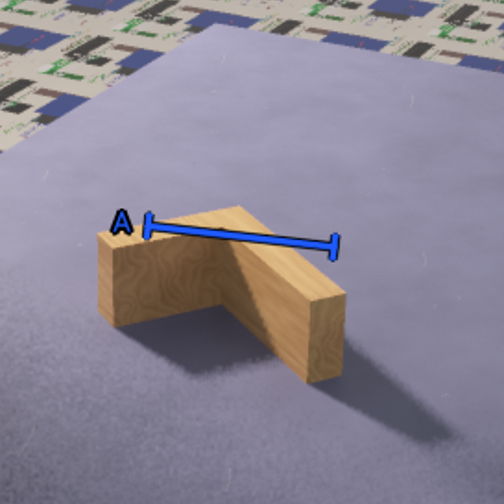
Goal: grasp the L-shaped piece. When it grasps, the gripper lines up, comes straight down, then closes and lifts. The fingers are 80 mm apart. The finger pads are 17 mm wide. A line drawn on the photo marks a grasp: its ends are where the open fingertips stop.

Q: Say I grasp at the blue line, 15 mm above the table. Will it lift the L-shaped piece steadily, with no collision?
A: No.
